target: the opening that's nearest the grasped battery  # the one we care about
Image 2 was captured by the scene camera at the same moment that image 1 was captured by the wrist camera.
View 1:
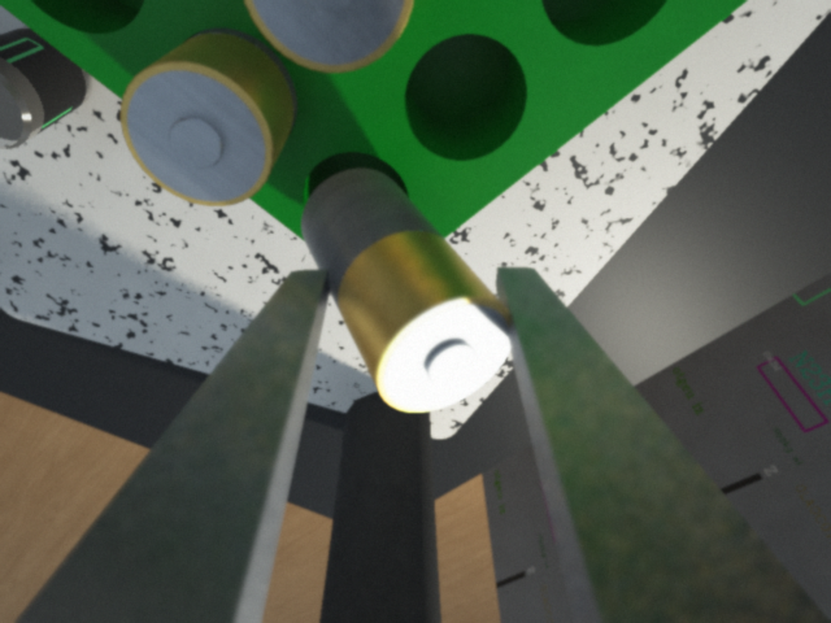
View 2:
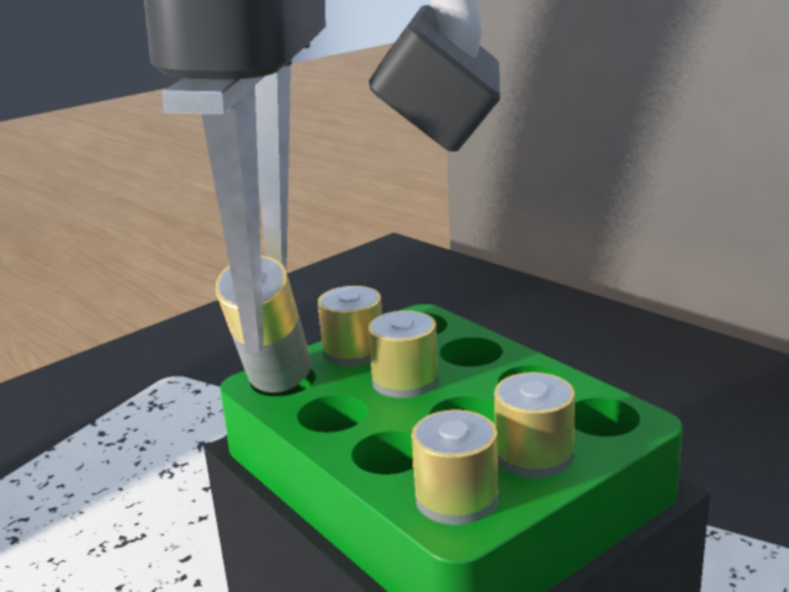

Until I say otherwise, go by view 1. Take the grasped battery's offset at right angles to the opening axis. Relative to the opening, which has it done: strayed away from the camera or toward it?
away

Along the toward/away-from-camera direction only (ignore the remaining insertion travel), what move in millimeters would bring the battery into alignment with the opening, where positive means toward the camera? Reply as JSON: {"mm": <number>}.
{"mm": 0.9}

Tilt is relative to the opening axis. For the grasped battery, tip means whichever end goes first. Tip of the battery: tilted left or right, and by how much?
Left by 23°

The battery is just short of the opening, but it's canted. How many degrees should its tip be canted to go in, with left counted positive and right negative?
-23°
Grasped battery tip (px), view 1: [354, 219]
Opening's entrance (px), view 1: [356, 203]
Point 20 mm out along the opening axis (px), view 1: [348, 247]
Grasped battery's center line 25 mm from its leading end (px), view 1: [393, 277]
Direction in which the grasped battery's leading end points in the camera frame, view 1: [-0.40, -0.61, 0.69]
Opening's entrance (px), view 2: [283, 379]
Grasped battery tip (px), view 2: [279, 366]
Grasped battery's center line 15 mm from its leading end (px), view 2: [271, 342]
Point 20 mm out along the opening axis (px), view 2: [277, 335]
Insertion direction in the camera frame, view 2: [0.05, 0.91, 0.40]
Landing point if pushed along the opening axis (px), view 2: [280, 379]
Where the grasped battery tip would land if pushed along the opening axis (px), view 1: [356, 206]
